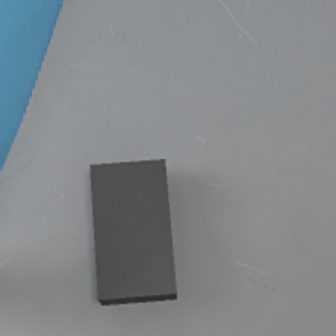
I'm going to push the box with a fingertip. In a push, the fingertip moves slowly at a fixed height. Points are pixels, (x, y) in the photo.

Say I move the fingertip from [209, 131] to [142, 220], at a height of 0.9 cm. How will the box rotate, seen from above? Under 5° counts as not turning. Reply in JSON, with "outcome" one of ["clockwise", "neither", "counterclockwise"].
{"outcome": "counterclockwise"}
